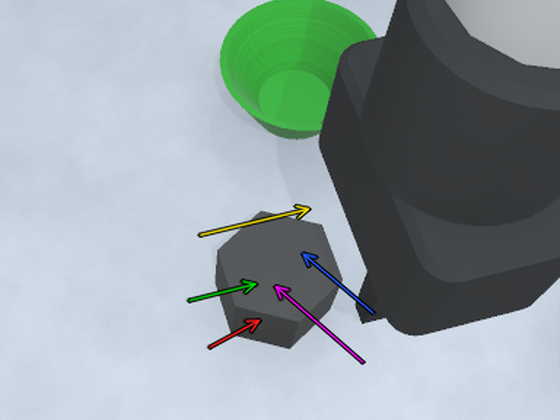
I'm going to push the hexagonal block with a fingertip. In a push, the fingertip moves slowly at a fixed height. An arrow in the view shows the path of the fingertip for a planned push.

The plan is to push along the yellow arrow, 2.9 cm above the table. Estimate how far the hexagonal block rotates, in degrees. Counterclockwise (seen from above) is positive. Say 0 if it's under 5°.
-22
